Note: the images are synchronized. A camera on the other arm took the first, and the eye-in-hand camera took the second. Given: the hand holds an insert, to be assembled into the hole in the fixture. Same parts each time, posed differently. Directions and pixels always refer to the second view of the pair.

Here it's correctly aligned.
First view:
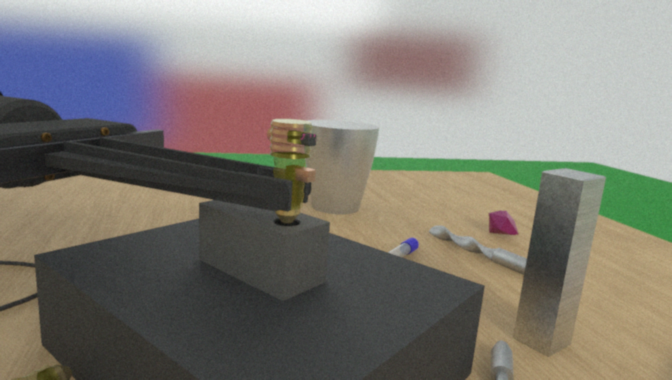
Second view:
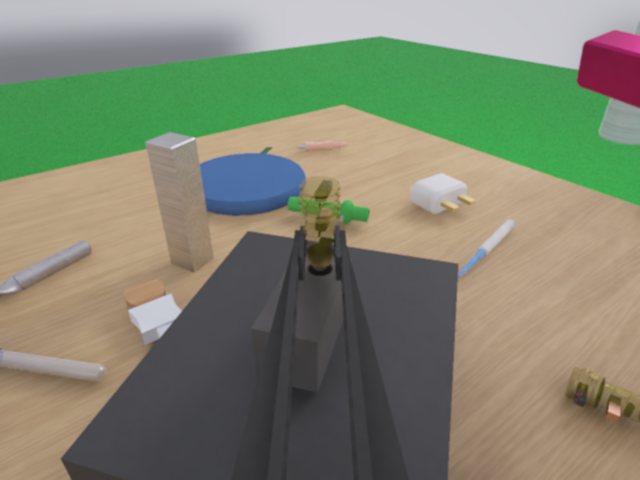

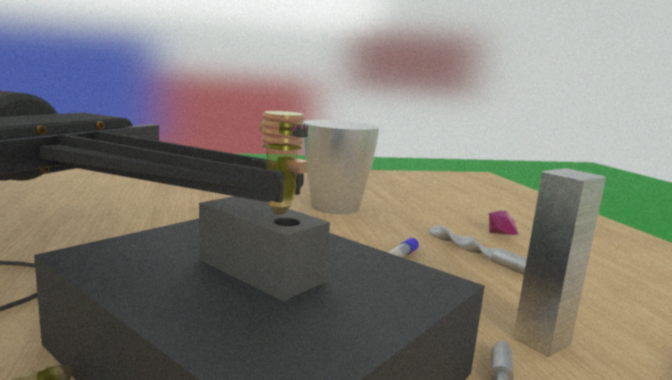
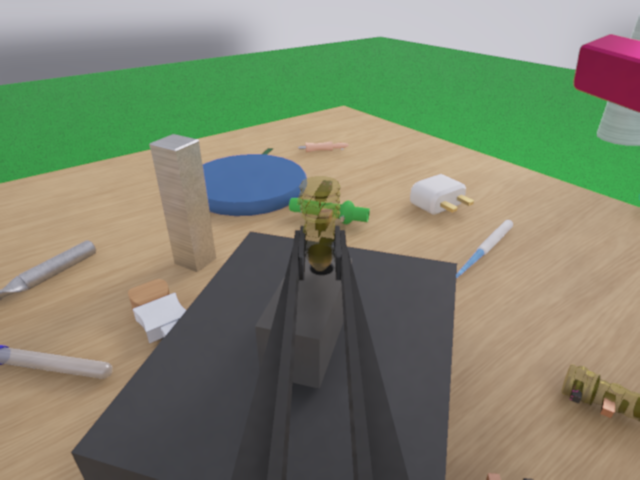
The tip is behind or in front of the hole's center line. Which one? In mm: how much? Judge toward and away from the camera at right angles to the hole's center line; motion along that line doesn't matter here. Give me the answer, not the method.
in front, 4 mm
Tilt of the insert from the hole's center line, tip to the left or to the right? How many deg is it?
0 deg
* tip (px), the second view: (320, 268)
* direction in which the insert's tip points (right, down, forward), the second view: [0.00, 0.85, 0.53]
